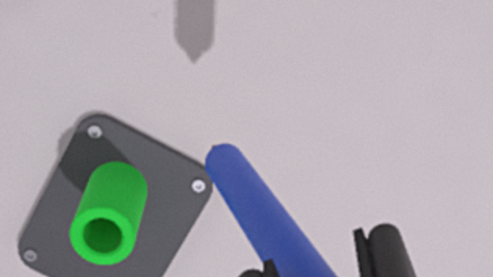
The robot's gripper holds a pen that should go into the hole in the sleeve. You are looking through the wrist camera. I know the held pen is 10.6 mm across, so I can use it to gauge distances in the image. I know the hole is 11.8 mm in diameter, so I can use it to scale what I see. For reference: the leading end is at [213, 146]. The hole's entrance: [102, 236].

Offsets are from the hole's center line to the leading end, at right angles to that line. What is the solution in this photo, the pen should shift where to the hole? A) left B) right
A

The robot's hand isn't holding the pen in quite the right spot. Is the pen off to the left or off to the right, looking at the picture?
It's off to the right.

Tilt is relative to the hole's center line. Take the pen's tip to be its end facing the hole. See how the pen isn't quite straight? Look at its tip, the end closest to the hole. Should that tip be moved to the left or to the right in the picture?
Right
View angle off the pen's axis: 18°
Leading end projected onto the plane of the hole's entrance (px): [213, 146]
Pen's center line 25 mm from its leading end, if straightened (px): [208, 183]
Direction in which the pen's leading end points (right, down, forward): [-0.22, -0.37, 0.90]

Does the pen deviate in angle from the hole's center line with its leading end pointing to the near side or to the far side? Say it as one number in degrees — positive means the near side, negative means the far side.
-10

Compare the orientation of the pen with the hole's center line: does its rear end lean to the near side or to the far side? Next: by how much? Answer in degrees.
10° to the near side

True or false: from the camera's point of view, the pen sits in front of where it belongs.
True

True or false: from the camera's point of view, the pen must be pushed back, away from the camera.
True

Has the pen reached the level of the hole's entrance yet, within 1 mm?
Yes
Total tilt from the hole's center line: 15°
